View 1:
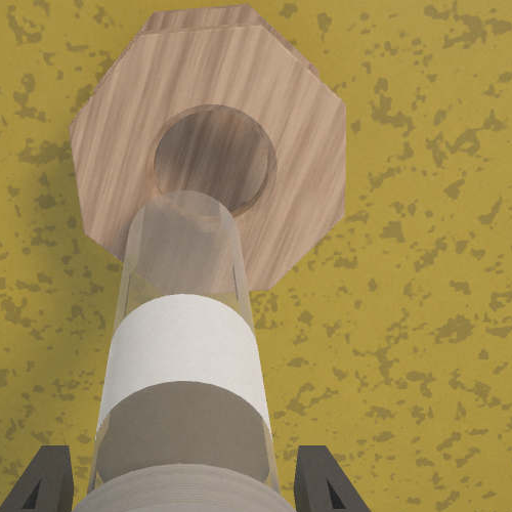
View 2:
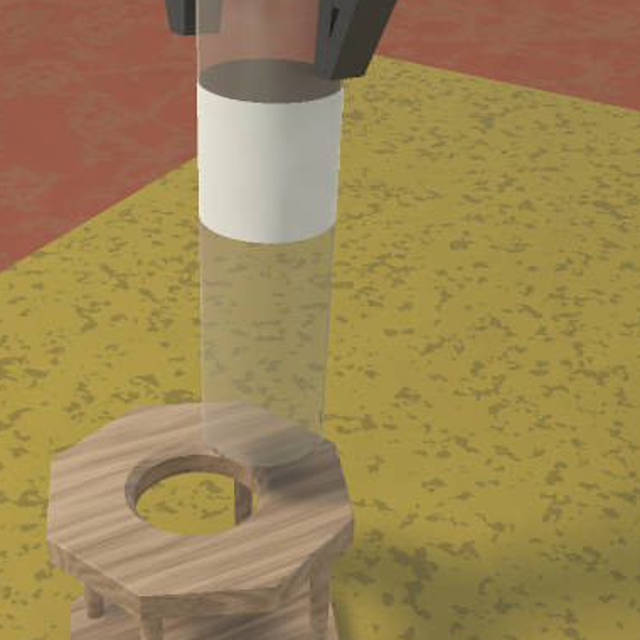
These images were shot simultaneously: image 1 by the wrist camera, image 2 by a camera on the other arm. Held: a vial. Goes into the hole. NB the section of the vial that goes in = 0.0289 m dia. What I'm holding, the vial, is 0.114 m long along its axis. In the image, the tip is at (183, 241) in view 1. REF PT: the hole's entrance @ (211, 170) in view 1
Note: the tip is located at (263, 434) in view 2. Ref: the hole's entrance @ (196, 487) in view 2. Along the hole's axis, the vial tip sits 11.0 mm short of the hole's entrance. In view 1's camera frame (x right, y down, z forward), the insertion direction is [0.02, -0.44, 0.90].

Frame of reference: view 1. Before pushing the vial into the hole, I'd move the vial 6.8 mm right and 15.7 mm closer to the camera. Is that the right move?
No. Tilt the vial's back end 2 degrees closer to the camera, pivoting on its tip. Then make that move, and slide it straight in.

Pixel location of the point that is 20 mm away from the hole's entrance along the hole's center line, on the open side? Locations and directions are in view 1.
(211, 195)

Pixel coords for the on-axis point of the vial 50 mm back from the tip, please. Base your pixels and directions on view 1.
(183, 342)

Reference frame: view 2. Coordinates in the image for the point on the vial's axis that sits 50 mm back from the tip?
(267, 242)

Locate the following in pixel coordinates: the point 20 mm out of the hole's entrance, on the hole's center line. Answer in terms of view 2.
(194, 419)

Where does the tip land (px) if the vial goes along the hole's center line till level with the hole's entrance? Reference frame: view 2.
(262, 470)

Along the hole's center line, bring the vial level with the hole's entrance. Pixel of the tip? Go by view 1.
(184, 226)
